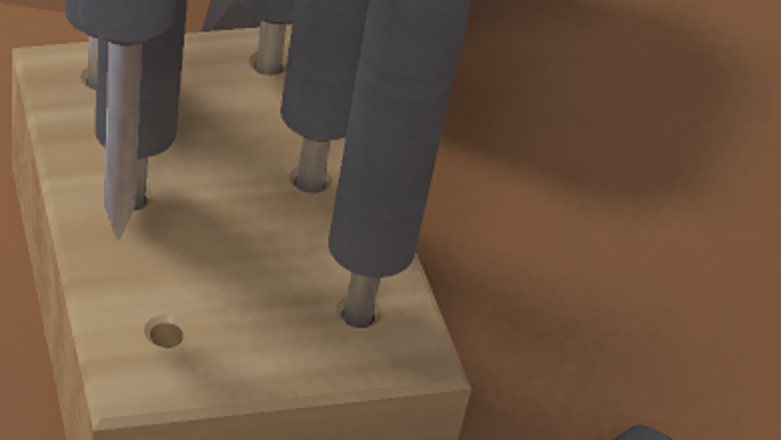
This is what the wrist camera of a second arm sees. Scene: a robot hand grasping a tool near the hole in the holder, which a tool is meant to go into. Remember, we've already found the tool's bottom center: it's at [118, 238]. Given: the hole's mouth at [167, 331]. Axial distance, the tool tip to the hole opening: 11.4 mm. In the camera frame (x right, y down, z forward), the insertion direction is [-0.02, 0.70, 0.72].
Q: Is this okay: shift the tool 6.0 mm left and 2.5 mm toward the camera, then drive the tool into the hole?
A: Not yet. That move goes the wrong way. Tilt the tool's upper end 2.1° toward the camera, pivoting on its bottom. Move the tool 6.0 mm right and 2.5 mm toward the camera. Then slide it straight in.
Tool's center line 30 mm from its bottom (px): [126, 9]
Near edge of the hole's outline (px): [166, 343]
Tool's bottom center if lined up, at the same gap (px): [173, 259]
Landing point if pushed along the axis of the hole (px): [114, 310]
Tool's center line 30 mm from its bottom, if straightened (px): [130, 17]
